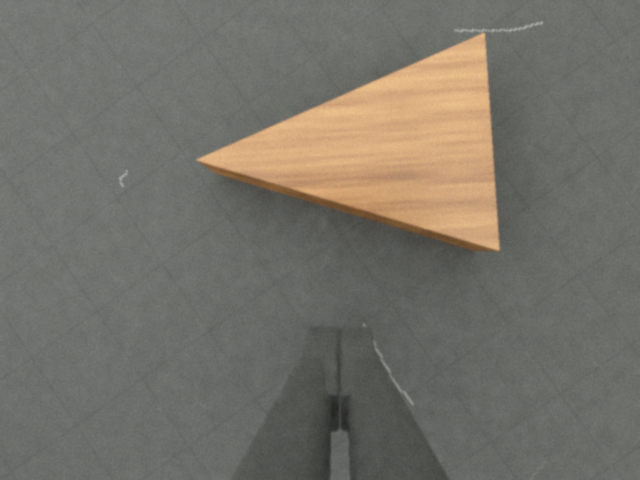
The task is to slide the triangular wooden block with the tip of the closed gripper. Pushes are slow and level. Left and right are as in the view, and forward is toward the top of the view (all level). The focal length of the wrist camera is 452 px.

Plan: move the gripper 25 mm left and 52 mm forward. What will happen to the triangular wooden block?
It slides, and turns clockwise by about 25° (seen from above).

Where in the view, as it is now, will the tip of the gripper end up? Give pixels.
(236, 124)

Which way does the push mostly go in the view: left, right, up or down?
up

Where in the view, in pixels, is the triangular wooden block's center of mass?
(387, 155)
